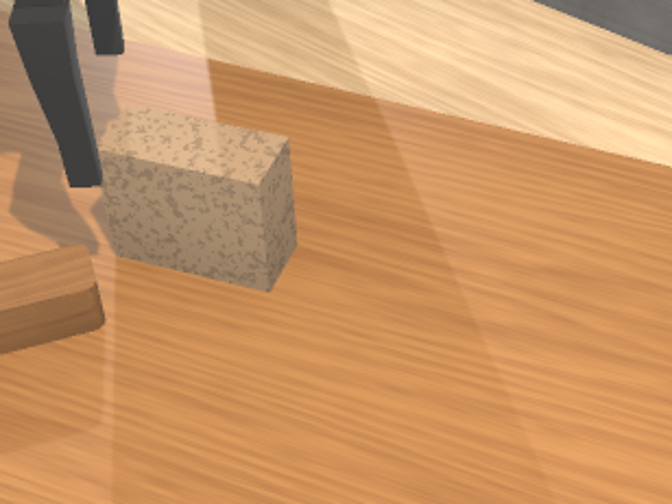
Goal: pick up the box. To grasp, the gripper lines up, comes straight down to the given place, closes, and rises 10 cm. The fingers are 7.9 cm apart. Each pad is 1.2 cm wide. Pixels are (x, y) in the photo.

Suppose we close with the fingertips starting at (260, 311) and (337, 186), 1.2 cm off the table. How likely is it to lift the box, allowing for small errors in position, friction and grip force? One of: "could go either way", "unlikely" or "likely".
unlikely
